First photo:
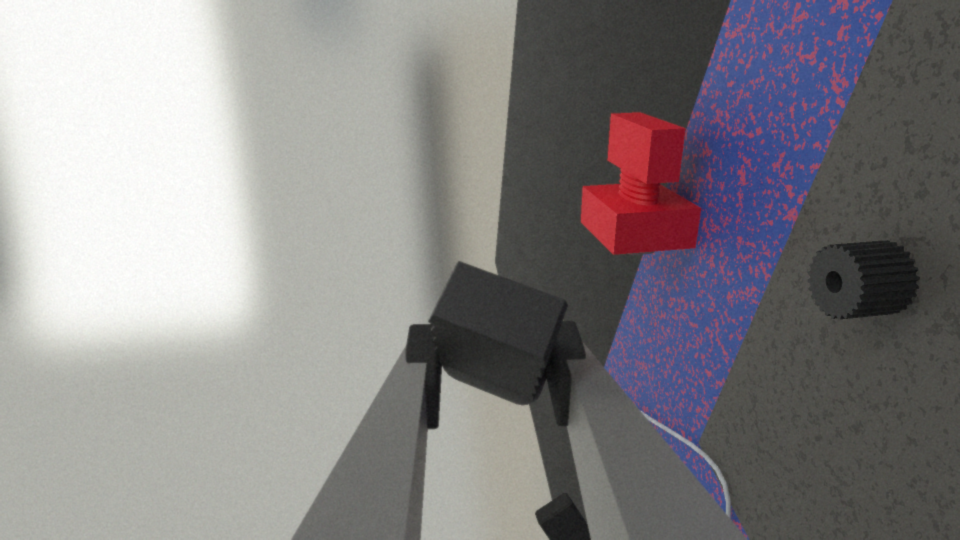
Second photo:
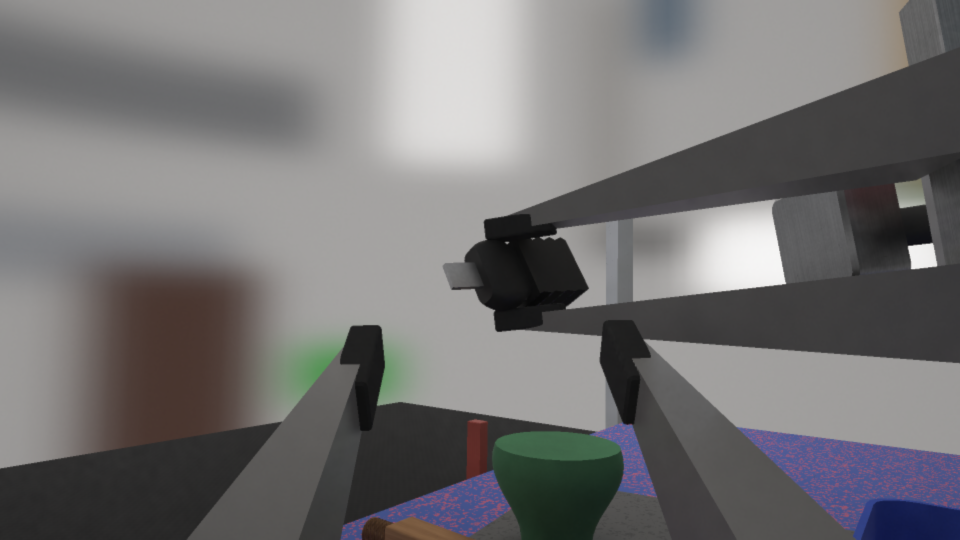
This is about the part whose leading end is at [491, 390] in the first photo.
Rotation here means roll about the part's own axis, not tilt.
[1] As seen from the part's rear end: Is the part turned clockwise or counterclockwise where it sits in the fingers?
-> clockwise
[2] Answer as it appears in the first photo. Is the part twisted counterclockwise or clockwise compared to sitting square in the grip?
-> clockwise
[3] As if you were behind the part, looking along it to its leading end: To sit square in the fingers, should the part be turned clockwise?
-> no
